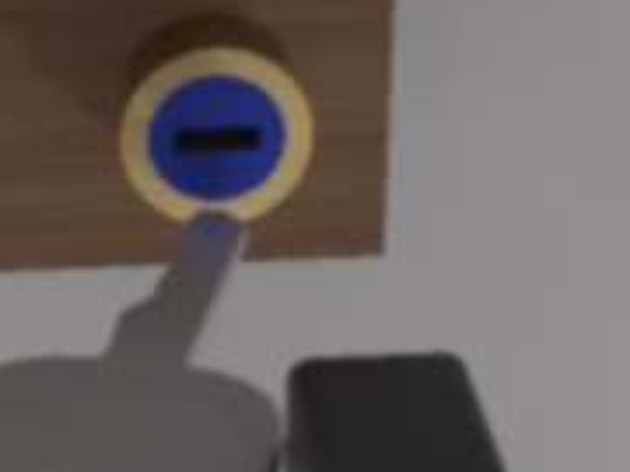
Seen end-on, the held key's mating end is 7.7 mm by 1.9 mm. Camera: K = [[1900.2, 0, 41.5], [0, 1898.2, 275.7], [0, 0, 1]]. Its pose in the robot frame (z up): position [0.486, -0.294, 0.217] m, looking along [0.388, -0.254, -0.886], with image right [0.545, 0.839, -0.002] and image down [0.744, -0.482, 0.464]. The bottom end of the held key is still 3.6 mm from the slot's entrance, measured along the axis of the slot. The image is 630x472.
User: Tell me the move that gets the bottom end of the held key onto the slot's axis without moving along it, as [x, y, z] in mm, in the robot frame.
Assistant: [-5.6, 4.0, 0.0]
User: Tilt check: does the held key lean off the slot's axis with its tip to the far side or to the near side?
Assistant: Far side
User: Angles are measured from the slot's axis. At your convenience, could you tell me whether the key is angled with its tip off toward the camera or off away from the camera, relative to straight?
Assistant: Away
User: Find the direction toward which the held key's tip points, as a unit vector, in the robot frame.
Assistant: [0.18, 0.20, -0.96]
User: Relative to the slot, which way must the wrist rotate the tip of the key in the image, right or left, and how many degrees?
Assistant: Left, 14.6 degrees
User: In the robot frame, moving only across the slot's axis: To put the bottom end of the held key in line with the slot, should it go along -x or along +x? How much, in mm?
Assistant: 5.6 mm -x
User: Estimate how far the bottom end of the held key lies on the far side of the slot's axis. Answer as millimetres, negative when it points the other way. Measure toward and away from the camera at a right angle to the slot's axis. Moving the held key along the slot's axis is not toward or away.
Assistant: 6.6
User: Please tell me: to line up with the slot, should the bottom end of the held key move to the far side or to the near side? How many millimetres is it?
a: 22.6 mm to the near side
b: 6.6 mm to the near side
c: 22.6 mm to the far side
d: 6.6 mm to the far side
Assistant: b
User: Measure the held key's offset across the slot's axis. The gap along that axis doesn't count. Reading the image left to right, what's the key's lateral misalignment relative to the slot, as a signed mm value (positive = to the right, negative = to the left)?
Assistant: -1.7 mm
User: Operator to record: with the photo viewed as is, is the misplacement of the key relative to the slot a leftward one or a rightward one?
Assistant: Leftward
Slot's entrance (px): (216, 139)
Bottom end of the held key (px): (213, 218)
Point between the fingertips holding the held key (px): (93, 438)
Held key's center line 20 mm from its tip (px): (170, 305)
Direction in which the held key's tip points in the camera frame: [0.27, -0.41, 0.87]
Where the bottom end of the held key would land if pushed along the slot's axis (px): (210, 202)
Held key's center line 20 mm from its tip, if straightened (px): (231, 317)
